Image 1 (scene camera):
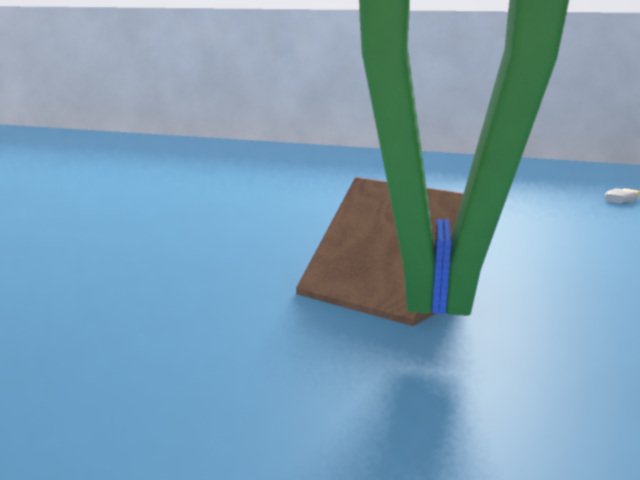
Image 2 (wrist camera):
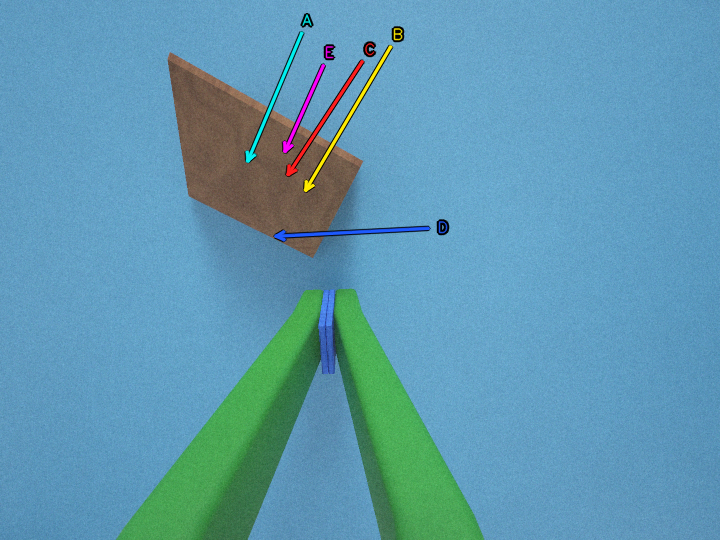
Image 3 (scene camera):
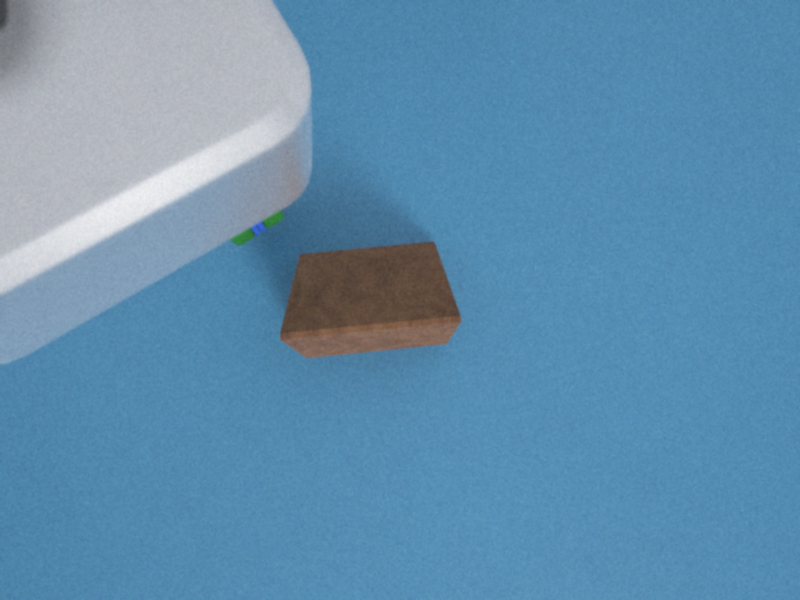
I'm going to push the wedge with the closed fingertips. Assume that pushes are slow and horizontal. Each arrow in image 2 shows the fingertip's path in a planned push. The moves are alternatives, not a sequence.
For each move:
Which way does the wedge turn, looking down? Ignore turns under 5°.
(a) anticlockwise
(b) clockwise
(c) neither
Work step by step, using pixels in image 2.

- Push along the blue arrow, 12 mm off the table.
Center of mass: (272, 165)
Path: (428, 228) to (276, 236)
Looking along the push, its line passes 28 mm left of the center of mass.
Pushing on the left turns it clockwise.
Answer: b

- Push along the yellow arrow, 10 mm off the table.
Center of mass: (272, 165)
Path: (390, 46) to (305, 190)
Looking along the push, its line passes 14 mm left of the center of mass.
Pushing on the left turns it clockwise.
Answer: b
